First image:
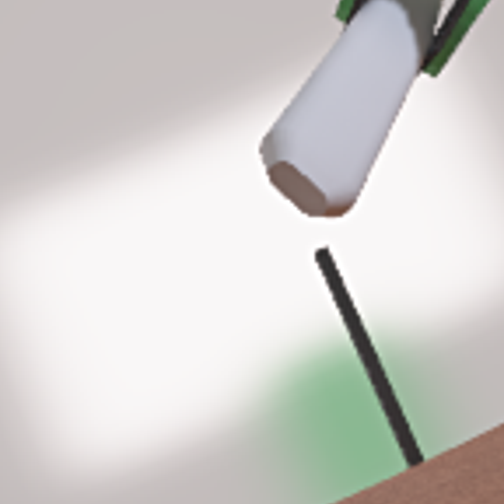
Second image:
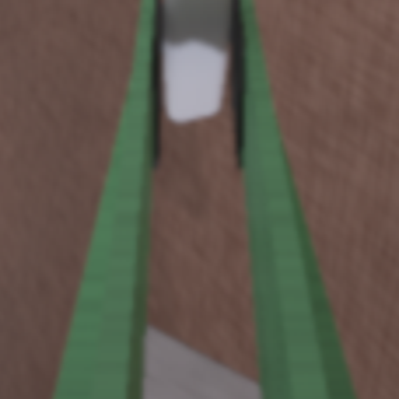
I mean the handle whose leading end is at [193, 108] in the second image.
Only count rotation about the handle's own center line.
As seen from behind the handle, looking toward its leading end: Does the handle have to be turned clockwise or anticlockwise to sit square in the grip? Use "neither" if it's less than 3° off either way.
clockwise

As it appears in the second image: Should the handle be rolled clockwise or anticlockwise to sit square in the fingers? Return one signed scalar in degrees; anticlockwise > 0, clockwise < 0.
-13

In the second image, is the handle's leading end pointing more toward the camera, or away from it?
away
